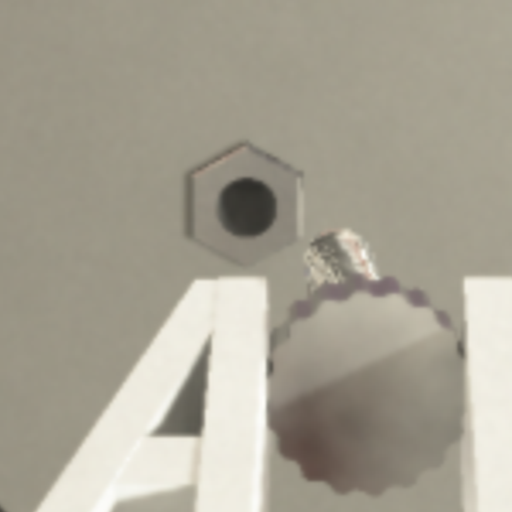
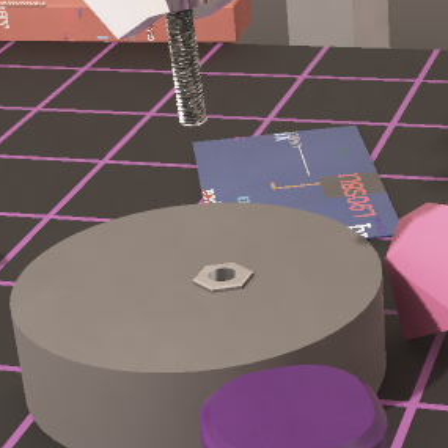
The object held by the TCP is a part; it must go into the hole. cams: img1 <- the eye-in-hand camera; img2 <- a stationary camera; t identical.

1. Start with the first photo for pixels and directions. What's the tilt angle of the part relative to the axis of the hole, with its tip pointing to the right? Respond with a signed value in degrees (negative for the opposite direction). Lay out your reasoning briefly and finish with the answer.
Tip at (338, 260)
30 mm back along its center line: (367, 390)
If it were straight, that would be at (348, 396)
The difference has a component of 18.6 px to the right
At about 14.6 px/mm, that's 18.6 / 14.6 = 1.3 mm
Its rear end leans asin(1.3 / 30) = 2° that way, so its tip points to the left
So: -2

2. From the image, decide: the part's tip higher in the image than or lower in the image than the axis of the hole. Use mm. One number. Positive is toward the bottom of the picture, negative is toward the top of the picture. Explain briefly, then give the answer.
Tip at (338, 260), hole at (246, 207)
Gap along the axis ≈ 42.4 mm
Pushed straight in, it lands at (329, 141)
Its miss has a component of 65.2 px toward the top of the picture
Scale that way ≈ 8.87 px/mm
Offset = 65.2 / 8.87 = 7.4 mm
So: -7.4
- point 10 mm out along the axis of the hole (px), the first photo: (243, 234)
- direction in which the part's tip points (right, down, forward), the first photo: [-0.08, -0.08, 0.99]
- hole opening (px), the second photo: (222, 274)
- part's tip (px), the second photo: (193, 121)
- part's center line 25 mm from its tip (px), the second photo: (178, 8)
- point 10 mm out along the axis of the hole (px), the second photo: (218, 235)
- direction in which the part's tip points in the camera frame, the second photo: [0.08, 0.86, 0.50]
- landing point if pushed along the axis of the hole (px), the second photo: (211, 298)
